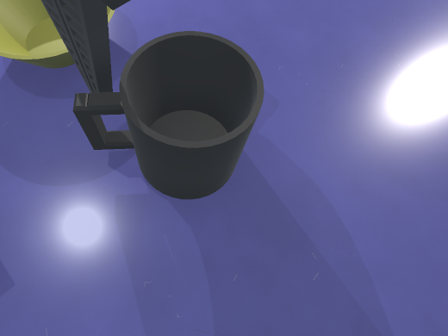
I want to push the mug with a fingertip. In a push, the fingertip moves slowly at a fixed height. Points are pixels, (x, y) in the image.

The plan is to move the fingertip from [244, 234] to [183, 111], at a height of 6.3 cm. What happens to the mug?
It slides along with almost no turn.
